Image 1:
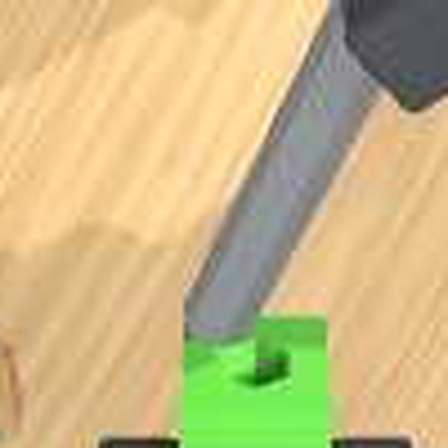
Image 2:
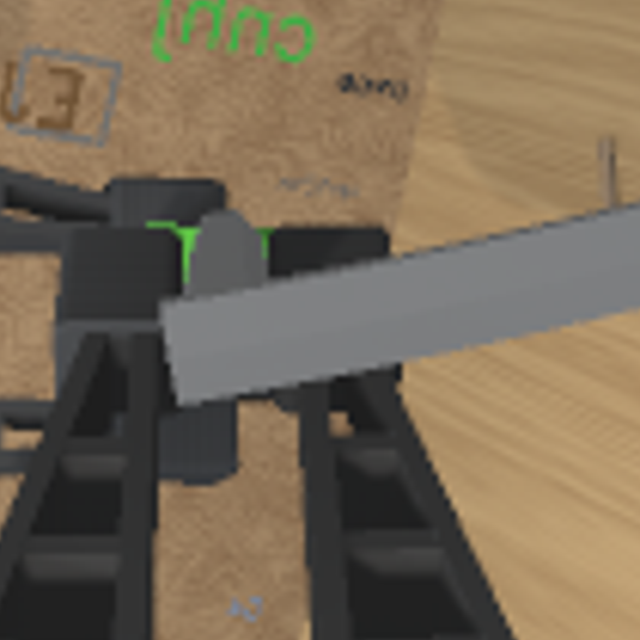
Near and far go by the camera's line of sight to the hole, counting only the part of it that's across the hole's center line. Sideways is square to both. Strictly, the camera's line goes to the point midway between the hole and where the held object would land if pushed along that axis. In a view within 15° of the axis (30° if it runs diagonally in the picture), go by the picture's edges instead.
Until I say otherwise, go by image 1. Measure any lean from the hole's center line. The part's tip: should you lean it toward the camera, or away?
toward

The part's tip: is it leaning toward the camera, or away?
away

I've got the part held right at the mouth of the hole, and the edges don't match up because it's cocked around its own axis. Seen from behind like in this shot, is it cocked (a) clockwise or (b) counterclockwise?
b

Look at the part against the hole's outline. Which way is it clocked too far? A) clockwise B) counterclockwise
B

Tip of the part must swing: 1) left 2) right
2

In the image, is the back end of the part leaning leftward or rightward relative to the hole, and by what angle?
Rightward, 20.4°

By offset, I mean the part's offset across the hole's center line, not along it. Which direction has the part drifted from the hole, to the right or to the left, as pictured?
It has drifted to the left.
